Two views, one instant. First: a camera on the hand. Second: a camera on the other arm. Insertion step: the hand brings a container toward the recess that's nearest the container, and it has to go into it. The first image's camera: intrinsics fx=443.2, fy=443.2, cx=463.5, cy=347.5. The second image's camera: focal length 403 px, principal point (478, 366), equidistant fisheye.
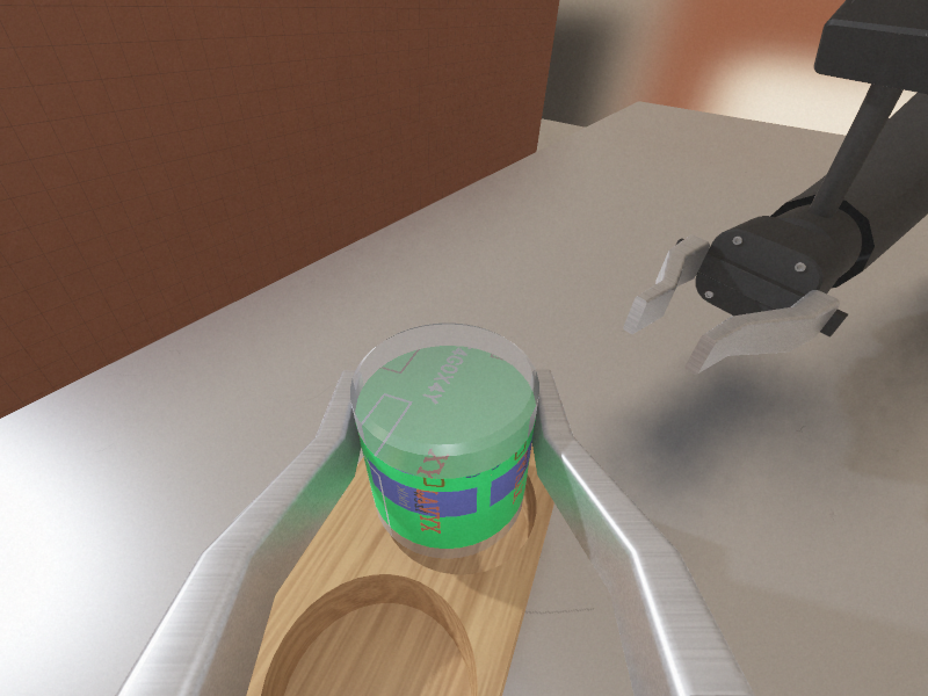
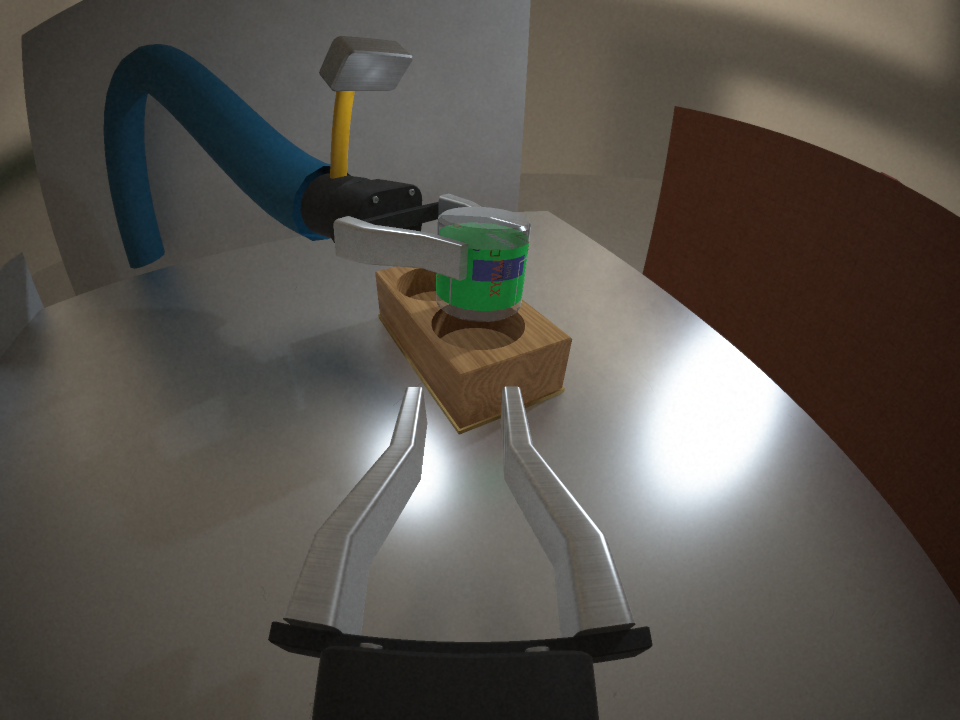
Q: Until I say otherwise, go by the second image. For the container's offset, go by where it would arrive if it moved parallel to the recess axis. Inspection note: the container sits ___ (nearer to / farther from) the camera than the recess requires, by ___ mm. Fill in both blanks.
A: Farther from, 5.8 mm

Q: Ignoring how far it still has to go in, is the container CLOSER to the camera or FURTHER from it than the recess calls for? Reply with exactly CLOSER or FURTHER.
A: FURTHER

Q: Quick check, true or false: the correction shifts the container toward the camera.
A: True

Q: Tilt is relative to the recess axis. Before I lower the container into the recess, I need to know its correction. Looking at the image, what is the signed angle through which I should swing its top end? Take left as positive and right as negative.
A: 2°

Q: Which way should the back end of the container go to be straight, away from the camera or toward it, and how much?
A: Toward the camera, 3 degrees.

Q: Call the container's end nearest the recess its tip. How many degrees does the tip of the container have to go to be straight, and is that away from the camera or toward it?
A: 3°, away from the camera

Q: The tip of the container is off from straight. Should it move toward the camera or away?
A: away
